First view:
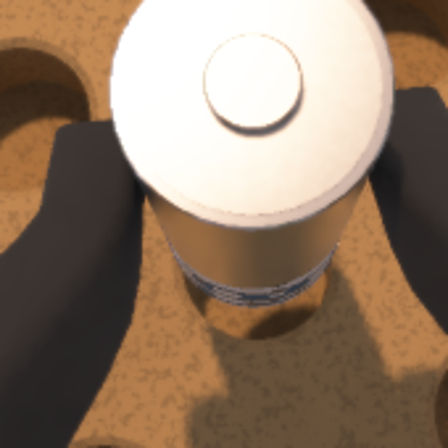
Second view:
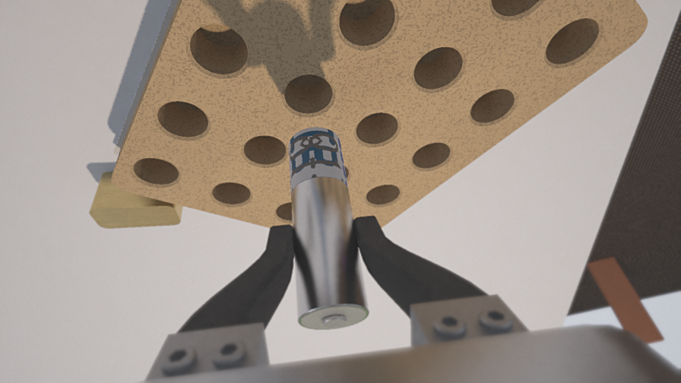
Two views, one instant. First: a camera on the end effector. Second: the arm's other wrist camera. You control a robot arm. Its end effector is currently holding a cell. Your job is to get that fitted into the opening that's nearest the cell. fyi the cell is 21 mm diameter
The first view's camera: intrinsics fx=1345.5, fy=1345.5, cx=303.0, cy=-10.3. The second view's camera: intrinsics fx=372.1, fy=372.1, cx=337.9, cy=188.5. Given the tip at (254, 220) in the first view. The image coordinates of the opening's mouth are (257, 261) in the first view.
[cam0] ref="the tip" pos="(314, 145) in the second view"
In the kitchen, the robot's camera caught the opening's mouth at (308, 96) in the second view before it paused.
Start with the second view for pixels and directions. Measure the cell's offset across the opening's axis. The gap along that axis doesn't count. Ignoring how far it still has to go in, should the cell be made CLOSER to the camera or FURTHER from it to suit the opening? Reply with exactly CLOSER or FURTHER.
CLOSER
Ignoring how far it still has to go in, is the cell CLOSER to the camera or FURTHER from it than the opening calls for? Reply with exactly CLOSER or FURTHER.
FURTHER
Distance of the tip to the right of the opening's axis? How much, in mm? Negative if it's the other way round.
0.2
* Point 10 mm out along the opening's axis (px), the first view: (257, 253)
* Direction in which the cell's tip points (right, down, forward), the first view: [-0.03, 0.30, 0.95]
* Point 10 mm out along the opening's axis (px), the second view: (310, 111)
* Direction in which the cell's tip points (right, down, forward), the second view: [-0.12, -0.79, 0.60]
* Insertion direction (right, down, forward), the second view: [-0.12, -0.79, 0.60]
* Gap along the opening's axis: 28.4 mm
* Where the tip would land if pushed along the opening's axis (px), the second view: (309, 100)
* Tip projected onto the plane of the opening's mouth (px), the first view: (254, 248)
